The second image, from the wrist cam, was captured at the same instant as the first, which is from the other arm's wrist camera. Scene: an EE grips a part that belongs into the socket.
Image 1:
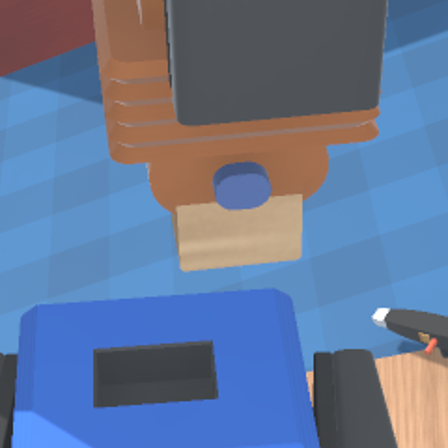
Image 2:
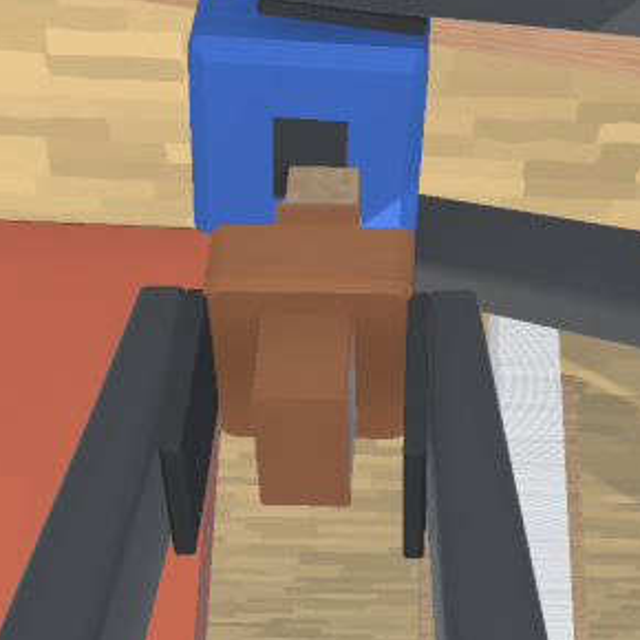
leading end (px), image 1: [235, 242]
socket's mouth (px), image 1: [154, 373]
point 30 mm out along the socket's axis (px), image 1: [136, 159]
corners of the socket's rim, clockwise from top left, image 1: [95, 350], [210, 342], [215, 396], [95, 406]
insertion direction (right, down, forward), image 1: [0.01, 0.76, 0.65]
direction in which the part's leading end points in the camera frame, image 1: [0.01, 0.76, 0.65]
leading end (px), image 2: [326, 205]
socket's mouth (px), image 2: [309, 161]
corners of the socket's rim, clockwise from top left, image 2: [275, 119], [345, 123], [342, 201], [274, 197]
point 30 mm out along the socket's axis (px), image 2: [292, 310]
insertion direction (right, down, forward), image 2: [0.00, -0.65, 0.76]
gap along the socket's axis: 21.0 mm
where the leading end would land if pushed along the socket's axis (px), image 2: [335, 105]
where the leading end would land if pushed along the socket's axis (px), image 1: [239, 386]

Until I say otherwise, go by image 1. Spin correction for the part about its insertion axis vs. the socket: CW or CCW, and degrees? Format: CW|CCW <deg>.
CW 3.3

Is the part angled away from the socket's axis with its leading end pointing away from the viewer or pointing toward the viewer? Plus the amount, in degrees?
0.0°

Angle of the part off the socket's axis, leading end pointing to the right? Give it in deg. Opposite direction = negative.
0.0

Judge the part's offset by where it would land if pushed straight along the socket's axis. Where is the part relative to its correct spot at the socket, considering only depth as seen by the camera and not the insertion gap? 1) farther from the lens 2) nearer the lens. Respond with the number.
2

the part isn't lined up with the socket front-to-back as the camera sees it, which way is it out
forward, toward the camera

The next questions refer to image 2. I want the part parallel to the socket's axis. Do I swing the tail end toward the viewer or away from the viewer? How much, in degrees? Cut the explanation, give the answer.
0.0°
